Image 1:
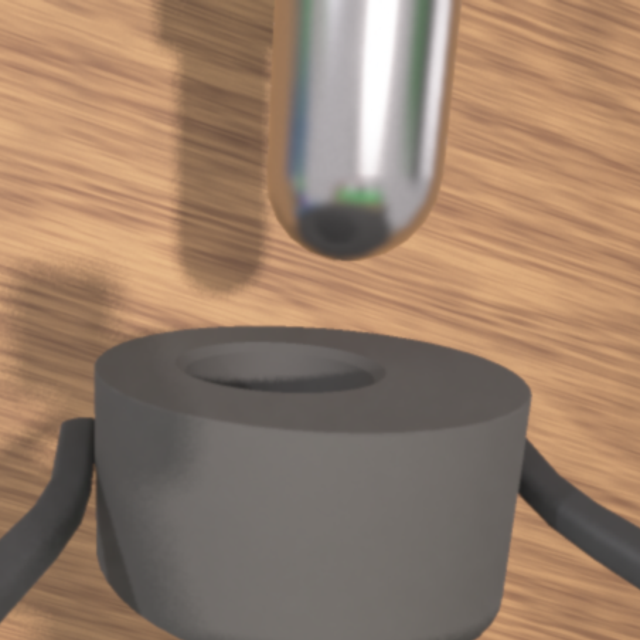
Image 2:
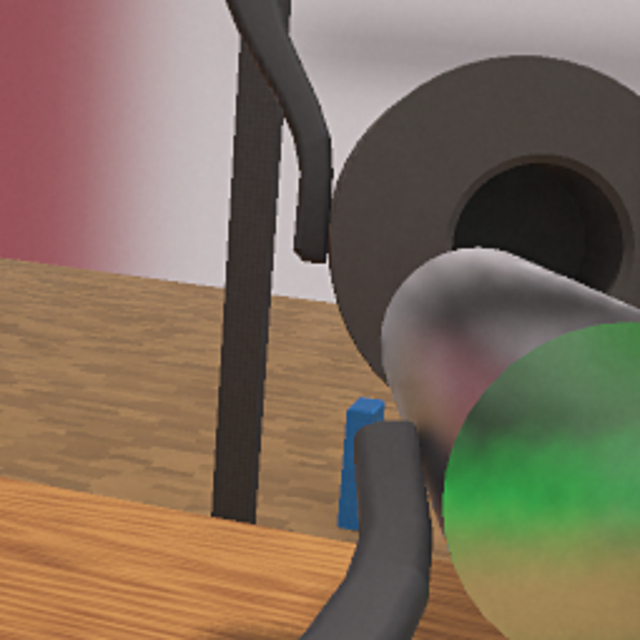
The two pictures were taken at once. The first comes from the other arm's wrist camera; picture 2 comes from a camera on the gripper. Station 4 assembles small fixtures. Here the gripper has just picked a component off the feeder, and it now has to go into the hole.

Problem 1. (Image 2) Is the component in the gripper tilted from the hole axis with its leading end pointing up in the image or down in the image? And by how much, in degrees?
0°
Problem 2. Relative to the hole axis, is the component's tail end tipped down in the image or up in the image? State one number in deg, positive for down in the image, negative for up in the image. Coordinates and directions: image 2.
0
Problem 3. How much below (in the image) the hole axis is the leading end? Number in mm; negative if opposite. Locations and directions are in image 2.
13.0
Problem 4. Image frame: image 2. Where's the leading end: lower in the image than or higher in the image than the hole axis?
lower
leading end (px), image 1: (345, 259)
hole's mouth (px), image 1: (277, 363)
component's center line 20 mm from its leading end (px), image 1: (353, 150)
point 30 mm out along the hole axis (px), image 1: (287, 187)
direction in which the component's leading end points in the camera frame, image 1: [-0.01, 0.97, 0.23]
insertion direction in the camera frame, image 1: [-0.01, 0.97, 0.23]
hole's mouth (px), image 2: (539, 250)
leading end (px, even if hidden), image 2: (464, 330)
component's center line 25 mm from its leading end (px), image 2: (484, 352)
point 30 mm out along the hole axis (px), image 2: (574, 263)
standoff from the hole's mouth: 17.0 mm
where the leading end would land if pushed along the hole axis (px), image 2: (452, 318)
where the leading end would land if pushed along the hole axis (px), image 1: (339, 346)
